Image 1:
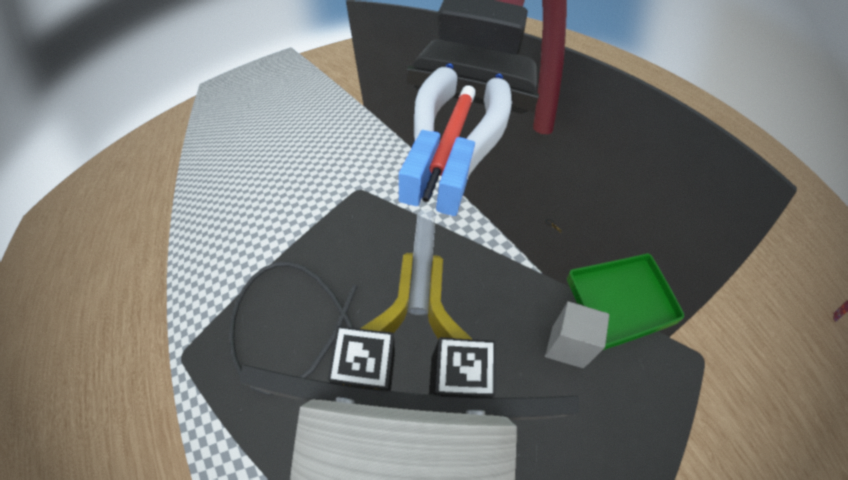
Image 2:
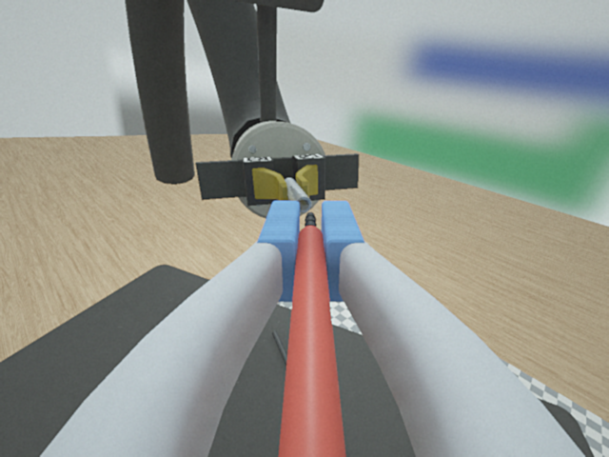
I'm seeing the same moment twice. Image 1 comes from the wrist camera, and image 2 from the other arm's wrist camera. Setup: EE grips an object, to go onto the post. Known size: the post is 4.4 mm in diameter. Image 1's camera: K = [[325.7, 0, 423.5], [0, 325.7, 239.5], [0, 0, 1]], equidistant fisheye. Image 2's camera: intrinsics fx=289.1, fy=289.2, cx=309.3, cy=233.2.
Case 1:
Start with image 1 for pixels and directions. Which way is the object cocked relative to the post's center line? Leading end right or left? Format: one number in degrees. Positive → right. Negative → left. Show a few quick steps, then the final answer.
Leading end at [426, 214]
30 mm back along its center line: [420, 281]
If it were straight, that would be at [403, 277]
The difference has a component of 18.0 px right
At about 2.85 px/mm, that's 18.0 / 2.85 = 6.3 mm
Its tail end leans asin(6.3 / 30) = 12° that way, so its leading end points left
Answer: -12

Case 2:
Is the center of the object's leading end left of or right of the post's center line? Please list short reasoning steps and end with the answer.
Leading end at [426, 214], post at [425, 199]
Gap along the axis ≈ 8.7 mm
Pushed straight on, it lands at [432, 199]
Its miss has a component of 6.0 px right
Scale that way ≈ 2.38 px/mm
Offset = 6.0 / 2.38 = 2.5 mm
Answer: right

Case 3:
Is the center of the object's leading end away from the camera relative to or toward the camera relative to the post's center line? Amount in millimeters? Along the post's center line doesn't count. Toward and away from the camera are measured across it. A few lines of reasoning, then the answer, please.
Image 1: leading end at [426, 214], post at [425, 199]
Image 2: leading end at [303, 204], post at [310, 215]
Let g be the gap along the axis, d the offset away from image 1's camera, and s the offset to the right in image 1
s ≈ 2.5 mm
In image 1 it looks 5.2 mm out along the axis: 0.75 g + 0.66 d - 0.01 s = 5.2
In image 2 it looks 4.5 mm out along the axis: 0.34 g - 0.93 d - 0.16 s = 4.5
Solving: g = 8.8 mm, d = -2.1 mm
Answer: toward, 2.1 mm
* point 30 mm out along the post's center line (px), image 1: [403, 257]
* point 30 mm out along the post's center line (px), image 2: [310, 194]
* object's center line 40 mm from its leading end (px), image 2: [289, 185]
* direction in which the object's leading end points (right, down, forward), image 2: [0.21, 0.36, -0.91]
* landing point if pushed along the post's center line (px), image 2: [302, 211]

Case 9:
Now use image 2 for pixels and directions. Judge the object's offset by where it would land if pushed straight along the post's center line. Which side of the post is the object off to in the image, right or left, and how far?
Left, 2.9 mm

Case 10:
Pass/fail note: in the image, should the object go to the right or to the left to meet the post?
To the right

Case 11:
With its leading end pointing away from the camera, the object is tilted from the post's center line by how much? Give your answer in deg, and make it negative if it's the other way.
-2
